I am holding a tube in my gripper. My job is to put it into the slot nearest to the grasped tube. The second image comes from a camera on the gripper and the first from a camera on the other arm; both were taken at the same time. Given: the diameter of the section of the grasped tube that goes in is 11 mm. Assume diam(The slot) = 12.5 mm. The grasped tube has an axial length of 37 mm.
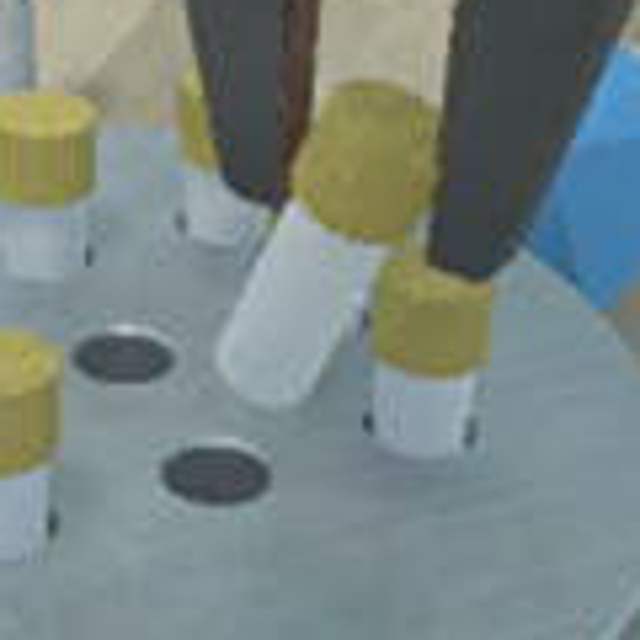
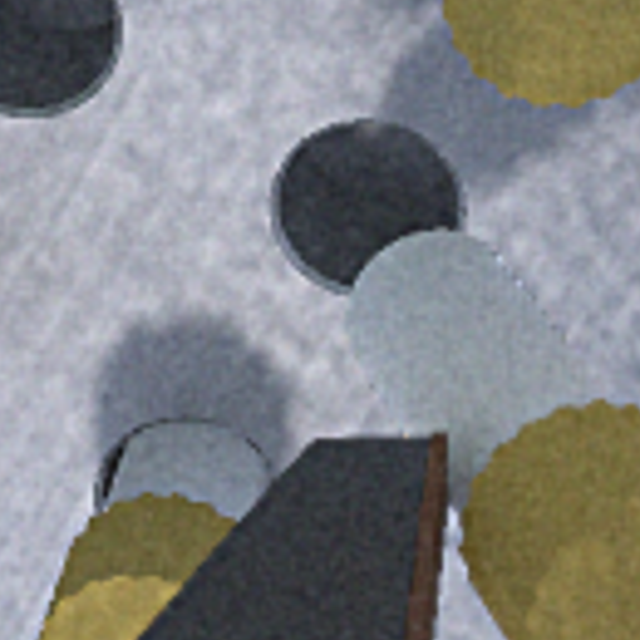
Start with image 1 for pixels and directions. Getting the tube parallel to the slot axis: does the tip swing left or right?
Right

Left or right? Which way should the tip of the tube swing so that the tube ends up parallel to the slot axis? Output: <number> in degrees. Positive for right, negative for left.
17.7

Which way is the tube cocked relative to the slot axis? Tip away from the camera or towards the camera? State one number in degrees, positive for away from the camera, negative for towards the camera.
12.7

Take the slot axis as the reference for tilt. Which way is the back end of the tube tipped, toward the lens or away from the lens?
Toward the lens

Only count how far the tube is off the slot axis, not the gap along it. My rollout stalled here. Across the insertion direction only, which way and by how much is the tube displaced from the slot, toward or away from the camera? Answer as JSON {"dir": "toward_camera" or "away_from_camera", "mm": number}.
{"dir": "toward_camera", "mm": 2.3}

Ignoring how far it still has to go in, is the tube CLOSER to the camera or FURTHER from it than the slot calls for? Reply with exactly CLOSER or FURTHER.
CLOSER

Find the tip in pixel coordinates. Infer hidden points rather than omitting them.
x=260, y=371

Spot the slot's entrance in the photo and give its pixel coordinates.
x=216, y=471

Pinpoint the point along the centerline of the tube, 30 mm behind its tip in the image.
x=366, y=175

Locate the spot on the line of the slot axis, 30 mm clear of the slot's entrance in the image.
x=228, y=238

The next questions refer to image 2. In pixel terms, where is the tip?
x=424, y=303

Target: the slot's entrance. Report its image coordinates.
x=367, y=210

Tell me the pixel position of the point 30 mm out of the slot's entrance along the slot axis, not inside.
x=325, y=421

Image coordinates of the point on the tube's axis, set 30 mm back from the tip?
x=599, y=543

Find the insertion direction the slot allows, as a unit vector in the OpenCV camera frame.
[0.00, -0.35, 0.94]

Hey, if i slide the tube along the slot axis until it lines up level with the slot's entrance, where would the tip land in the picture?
x=437, y=206

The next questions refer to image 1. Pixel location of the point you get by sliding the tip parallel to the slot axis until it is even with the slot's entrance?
x=253, y=485
